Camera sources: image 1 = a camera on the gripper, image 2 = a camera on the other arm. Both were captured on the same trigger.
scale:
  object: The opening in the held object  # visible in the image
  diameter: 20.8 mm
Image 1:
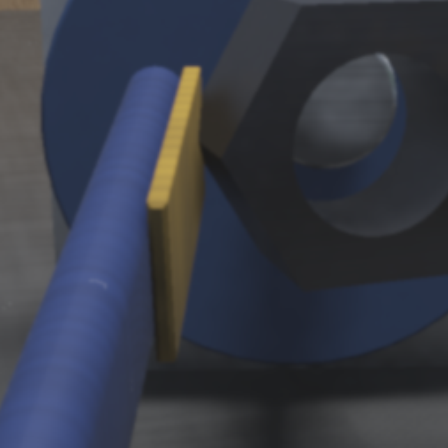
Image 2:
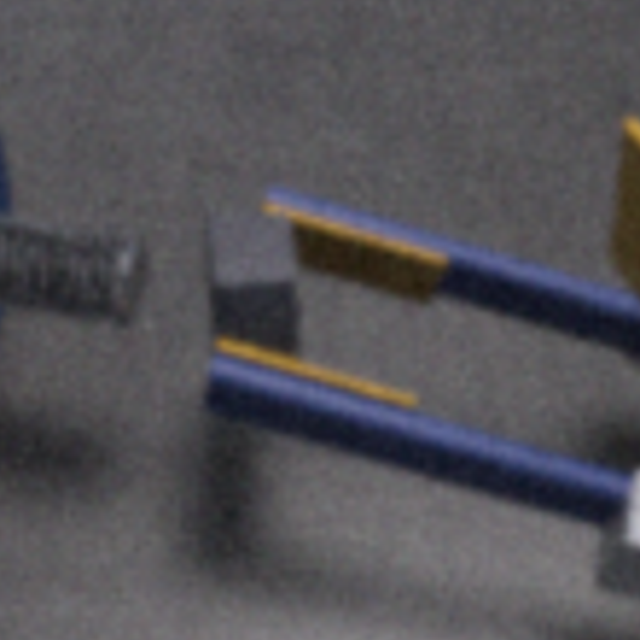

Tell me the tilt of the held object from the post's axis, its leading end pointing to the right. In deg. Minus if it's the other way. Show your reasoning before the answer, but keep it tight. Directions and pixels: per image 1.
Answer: Leading end at (328, 119)
10 mm back along its center line: (358, 134)
If it were straight, that would be at (330, 133)
The difference has a component of 28.0 px to the right
At about 8.6 px/mm, that's 28.0 / 8.6 = 3.3 mm
Its back end leans asin(3.3 / 10) = 19° that way, so its leading end points to the left
=> -19
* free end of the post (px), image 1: (326, 99)
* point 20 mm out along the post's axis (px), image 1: (329, 123)
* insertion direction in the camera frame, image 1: [-0.03, -0.24, 0.97]
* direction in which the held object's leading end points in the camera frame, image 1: [-0.36, -0.25, 0.90]
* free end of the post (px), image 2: (136, 284)
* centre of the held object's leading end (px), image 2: (211, 298)
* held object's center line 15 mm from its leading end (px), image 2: (281, 294)
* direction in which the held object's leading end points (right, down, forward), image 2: [-1.00, 0.06, -0.01]
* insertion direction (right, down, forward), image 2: [-0.96, -0.18, 0.21]
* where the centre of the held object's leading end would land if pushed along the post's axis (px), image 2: (136, 284)
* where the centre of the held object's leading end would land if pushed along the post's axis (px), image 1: (326, 99)

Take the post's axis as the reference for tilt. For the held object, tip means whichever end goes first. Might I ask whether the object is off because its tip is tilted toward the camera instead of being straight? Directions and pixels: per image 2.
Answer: Yes
